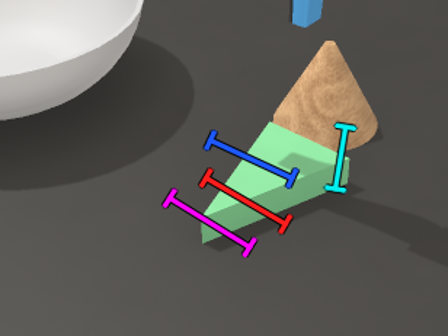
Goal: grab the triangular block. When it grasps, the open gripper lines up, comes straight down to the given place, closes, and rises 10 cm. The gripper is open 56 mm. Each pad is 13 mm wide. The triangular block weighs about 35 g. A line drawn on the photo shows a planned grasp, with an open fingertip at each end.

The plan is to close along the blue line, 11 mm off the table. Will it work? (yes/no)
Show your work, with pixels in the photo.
Open fingertips: (210, 140) and (292, 178)
Way in: a finger hits the triangular block at (286, 176).
Answer: no
